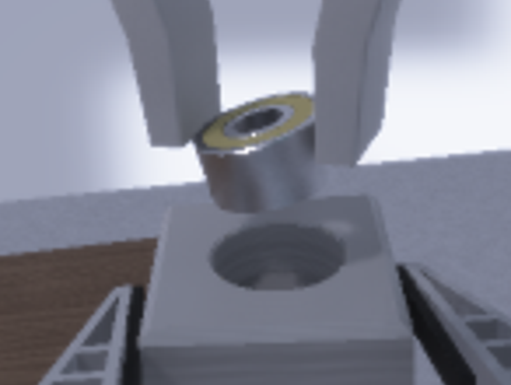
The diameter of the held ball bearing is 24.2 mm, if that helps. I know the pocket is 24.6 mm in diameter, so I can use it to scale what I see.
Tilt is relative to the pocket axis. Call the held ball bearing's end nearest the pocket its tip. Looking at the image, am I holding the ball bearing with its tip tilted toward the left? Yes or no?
No
